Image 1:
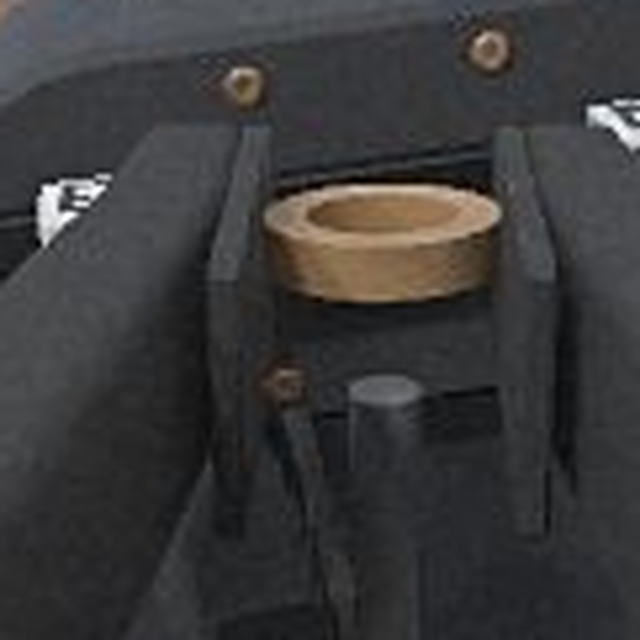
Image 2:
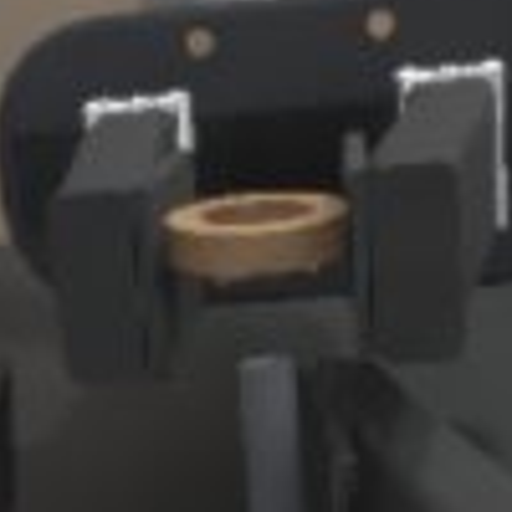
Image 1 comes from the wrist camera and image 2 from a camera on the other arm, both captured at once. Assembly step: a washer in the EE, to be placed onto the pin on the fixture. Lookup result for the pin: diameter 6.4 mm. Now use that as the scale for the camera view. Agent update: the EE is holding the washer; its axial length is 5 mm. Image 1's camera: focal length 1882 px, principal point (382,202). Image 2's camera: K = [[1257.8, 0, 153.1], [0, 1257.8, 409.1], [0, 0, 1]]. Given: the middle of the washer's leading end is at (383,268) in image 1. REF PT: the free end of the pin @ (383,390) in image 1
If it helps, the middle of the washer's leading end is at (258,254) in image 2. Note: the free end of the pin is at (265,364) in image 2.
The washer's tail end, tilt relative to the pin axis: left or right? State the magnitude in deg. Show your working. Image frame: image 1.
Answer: Bottom at (383,268)
10 mm back along its center line: (381,153)
If it were straight, that would be at (383,155)
The difference has a component of 2.4 px left
At about 12.0 px/mm, that's 2.4 / 12.0 = 0.2 mm
Its tail end leans asin(0.2 / 10) = 1° that way, so its bottom points right
Answer: left, 1°
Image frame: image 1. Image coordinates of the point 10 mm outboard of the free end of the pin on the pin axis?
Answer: (383,283)
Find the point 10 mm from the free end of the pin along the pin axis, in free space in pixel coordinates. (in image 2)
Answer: (258,276)
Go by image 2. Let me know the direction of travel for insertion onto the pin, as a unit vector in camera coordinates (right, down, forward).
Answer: [0.10, 0.95, 0.29]
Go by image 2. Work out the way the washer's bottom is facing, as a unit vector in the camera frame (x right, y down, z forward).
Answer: [0.09, 0.93, 0.34]
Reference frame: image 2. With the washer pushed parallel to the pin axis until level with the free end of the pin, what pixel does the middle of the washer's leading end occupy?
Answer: (267,359)
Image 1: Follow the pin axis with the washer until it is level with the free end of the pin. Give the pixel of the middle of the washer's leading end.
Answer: (383,398)
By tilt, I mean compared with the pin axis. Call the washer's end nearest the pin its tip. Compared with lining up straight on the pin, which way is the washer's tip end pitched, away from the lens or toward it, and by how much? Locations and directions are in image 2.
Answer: Away from the lens, 3°
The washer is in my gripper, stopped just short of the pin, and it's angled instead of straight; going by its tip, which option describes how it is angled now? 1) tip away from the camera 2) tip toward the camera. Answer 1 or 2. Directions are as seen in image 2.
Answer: 1
